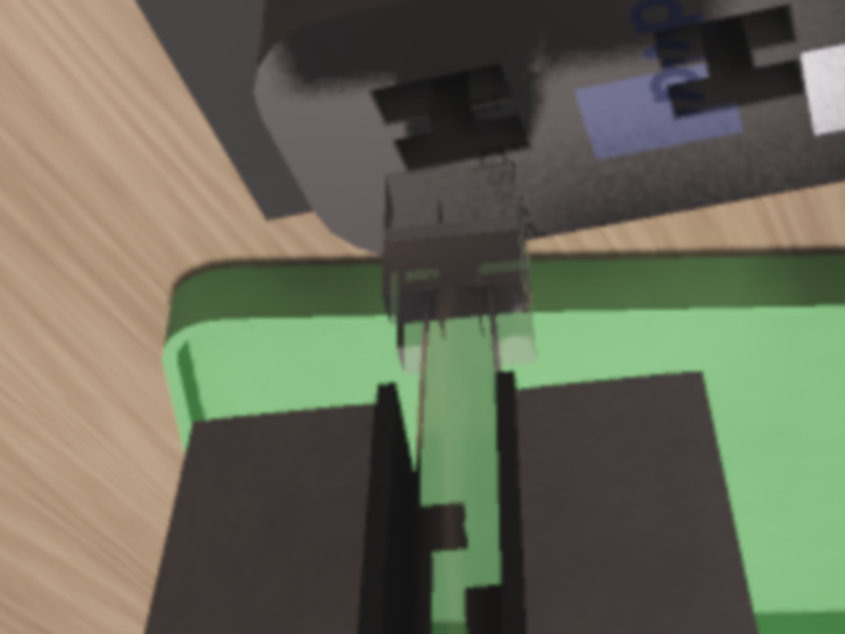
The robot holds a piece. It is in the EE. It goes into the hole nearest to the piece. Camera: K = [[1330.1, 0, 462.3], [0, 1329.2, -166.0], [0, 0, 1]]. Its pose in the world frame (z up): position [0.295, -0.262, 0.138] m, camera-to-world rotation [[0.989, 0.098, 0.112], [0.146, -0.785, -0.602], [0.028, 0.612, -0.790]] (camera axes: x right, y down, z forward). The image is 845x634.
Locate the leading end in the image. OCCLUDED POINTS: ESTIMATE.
[458, 205]

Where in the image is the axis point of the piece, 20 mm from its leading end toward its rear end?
[463, 419]

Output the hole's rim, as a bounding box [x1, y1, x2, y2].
[370, 68, 530, 169]

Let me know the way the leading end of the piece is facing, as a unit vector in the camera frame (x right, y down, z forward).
[-0.02, -0.58, 0.81]

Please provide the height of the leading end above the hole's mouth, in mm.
7.9

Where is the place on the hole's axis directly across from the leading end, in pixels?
[454, 191]

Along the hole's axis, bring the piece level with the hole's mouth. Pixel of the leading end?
[456, 134]

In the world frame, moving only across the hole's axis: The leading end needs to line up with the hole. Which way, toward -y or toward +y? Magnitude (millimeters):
1.9 mm +y

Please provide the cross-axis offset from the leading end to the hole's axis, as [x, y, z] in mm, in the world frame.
[-0.6, 1.9, 0.0]

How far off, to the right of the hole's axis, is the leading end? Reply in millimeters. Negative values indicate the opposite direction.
0.3

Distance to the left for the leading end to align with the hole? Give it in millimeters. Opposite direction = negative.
0.3

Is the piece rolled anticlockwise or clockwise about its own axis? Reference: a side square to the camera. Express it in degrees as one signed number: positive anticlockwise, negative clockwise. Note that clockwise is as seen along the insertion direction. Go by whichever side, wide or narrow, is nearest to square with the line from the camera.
7

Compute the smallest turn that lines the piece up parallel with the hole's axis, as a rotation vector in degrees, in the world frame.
[2, 1, 0]

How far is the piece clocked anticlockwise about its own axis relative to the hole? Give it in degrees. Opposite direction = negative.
-8

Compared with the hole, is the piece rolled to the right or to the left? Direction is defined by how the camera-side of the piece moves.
right

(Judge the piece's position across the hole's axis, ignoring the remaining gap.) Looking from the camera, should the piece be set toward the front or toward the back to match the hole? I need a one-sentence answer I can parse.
It should be set toward the front.

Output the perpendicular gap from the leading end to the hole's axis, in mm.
2.0

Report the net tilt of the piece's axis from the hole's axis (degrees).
2
